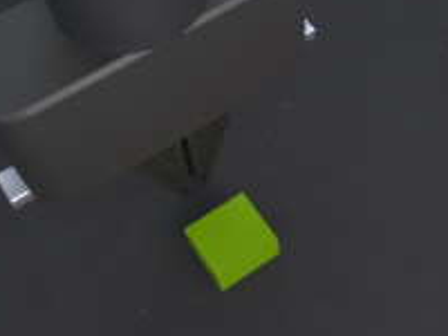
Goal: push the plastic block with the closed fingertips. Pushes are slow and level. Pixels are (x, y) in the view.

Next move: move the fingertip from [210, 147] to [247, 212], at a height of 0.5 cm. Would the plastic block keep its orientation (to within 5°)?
No
